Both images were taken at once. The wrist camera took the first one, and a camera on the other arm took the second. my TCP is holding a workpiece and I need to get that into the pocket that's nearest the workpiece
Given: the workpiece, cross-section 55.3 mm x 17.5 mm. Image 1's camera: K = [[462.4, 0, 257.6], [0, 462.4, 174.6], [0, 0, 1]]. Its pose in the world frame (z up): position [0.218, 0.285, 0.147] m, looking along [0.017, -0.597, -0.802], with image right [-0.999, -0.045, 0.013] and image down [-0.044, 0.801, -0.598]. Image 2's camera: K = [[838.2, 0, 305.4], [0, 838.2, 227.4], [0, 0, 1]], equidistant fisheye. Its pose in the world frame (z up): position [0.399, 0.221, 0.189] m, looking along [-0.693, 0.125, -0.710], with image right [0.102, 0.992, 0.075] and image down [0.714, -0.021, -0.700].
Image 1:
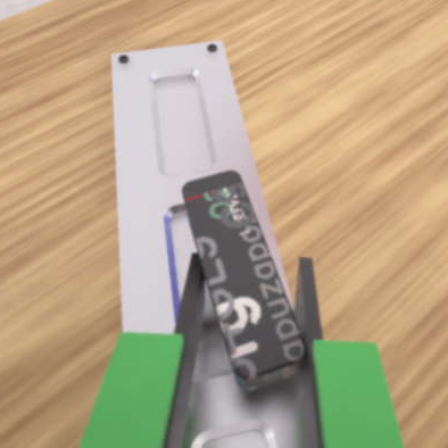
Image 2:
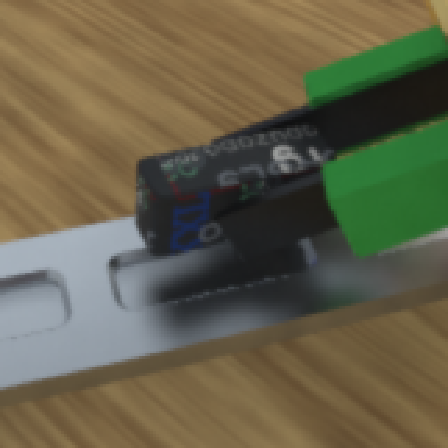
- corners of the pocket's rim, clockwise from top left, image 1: [168, 210], [220, 201], [252, 362], [187, 376]
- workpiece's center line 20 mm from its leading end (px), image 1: [238, 265]
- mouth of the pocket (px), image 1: [206, 278]
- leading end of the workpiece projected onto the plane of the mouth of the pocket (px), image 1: [239, 297]
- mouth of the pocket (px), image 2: [212, 262]
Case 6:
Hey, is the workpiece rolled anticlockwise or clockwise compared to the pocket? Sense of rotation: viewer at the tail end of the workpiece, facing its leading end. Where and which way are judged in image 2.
anticlockwise
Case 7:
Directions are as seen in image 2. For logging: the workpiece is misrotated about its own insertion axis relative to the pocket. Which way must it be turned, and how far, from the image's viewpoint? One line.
clockwise 7.1 degrees
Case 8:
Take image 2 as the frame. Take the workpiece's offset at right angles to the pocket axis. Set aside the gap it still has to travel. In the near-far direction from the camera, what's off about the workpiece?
It's too far from the camera.
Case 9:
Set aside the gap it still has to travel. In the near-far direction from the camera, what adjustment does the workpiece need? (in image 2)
Move it nearer the camera.
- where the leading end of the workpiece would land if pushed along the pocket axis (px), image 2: [230, 234]
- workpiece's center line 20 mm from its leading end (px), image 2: [238, 166]
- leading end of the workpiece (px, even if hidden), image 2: [230, 219]
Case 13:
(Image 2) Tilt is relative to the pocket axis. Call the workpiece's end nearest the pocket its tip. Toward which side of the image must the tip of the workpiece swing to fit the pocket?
Right
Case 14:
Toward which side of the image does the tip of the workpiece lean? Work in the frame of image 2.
Left
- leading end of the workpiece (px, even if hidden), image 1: [239, 289]
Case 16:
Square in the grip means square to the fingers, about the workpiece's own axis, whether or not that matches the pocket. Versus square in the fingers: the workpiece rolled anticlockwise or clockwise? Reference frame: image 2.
anticlockwise
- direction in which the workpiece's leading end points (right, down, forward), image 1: [-0.03, 0.52, 0.85]
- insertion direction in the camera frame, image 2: [-0.07, 0.70, 0.71]
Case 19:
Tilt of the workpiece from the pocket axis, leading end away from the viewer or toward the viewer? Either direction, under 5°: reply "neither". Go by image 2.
neither
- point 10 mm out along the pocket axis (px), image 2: [212, 238]
